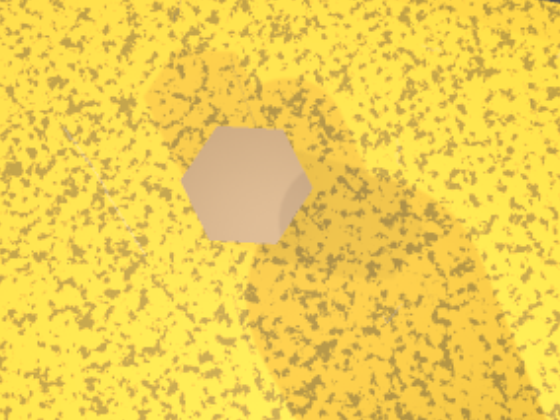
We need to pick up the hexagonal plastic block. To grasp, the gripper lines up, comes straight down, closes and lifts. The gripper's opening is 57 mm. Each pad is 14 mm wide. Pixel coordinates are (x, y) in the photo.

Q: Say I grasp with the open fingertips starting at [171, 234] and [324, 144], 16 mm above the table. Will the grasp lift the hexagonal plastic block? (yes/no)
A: yes
